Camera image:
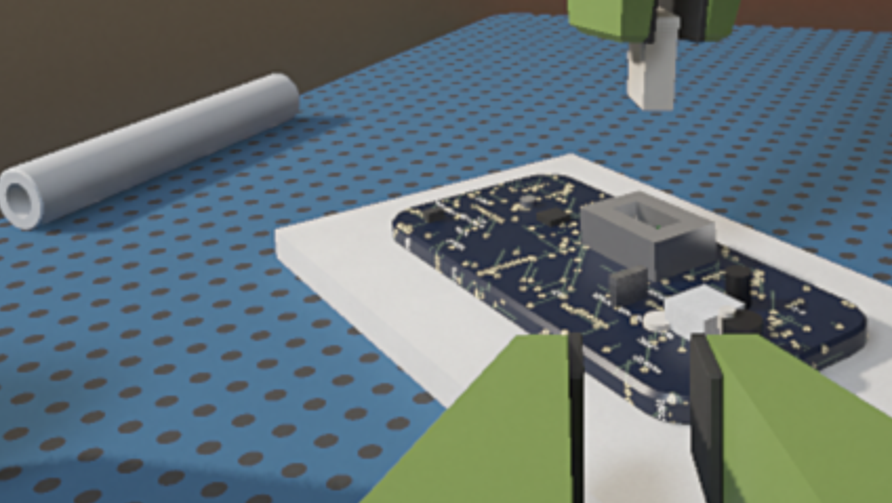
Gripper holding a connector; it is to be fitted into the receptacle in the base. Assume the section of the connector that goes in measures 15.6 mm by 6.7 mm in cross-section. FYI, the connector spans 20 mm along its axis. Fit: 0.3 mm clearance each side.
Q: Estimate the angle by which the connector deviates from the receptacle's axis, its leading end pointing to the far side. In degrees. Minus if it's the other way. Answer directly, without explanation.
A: -3

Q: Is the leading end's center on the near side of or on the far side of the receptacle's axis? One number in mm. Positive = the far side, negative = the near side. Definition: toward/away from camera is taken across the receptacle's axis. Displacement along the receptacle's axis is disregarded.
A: -2

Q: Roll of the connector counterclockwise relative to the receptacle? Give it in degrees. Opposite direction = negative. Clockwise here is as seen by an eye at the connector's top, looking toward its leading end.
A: -27

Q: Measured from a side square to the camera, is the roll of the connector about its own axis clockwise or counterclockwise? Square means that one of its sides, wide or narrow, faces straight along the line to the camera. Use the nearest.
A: Counterclockwise

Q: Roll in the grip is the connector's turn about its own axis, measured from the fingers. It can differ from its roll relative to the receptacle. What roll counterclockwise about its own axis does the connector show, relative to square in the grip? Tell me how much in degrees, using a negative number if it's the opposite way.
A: -27

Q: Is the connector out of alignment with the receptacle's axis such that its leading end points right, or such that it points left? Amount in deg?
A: Left, 4°
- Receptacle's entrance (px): (646, 214)
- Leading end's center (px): (649, 102)
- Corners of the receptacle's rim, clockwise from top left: (611, 208), (636, 200), (682, 221), (657, 229)
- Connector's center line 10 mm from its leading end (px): (651, 57)
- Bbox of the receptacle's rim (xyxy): [611, 200, 682, 229]
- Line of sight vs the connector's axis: 77°
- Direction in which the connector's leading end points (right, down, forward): [-0.04, 0.99, 0.15]
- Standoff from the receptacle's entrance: 27 mm
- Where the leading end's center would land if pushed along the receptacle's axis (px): (651, 217)
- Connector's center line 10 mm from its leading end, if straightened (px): (649, 58)
